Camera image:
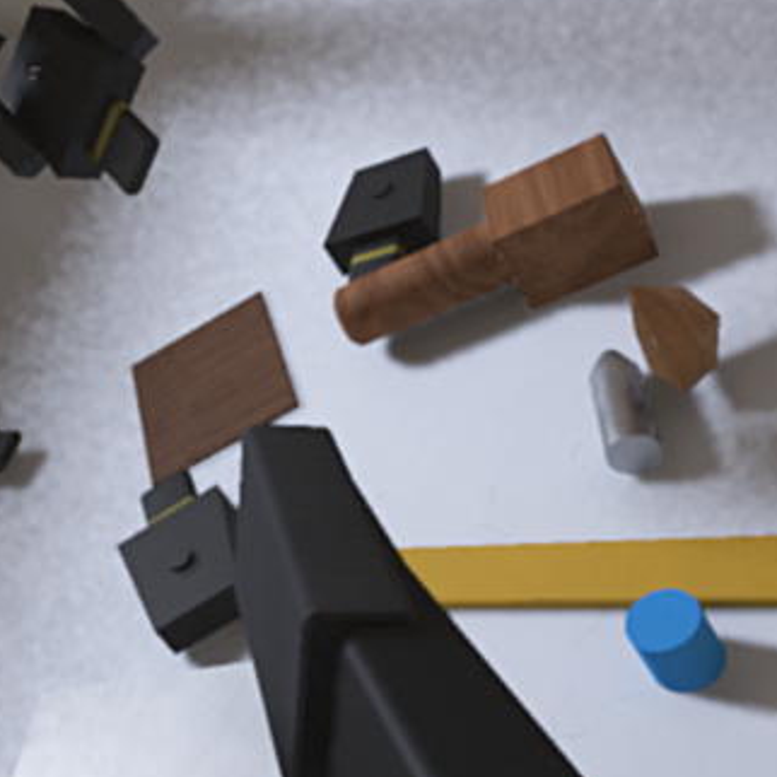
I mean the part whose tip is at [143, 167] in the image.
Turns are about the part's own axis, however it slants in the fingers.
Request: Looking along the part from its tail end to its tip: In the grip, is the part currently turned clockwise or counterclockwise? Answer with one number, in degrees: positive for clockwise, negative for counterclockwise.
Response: 25
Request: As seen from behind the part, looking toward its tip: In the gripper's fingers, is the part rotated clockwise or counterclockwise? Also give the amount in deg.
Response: Clockwise, 25 degrees
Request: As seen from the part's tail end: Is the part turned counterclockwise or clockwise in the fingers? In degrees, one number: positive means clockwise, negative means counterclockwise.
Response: 25
